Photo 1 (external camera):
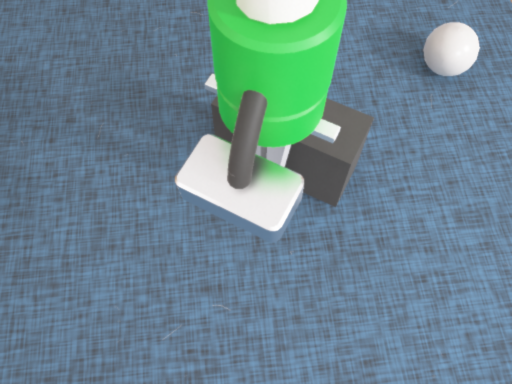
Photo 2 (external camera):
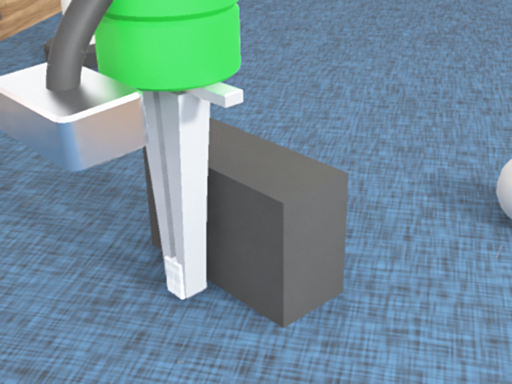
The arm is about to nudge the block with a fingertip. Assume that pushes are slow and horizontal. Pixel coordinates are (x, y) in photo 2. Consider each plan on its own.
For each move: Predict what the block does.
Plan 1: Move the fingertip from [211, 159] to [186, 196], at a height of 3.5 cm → It slides, and turns counterclockwise by about 30° (seen from above).
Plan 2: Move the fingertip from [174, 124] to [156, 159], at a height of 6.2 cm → It slides, and turns counterclockwise by about 20° (seen from above).
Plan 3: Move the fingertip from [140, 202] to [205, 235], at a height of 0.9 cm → It slides along with almost no turn.
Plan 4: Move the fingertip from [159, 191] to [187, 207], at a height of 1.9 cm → It slides along with almost no turn.
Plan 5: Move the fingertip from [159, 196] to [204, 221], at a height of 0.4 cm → It slides along with almost no turn.
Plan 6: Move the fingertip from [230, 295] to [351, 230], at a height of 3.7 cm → It slides, and turns counterclockwise by about 40° (seen from above).
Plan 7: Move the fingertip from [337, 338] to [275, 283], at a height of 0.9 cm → It slides along with almost no turn.
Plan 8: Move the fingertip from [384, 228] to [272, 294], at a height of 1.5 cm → It slides, and turns clockwise by about 40° (seen from above).
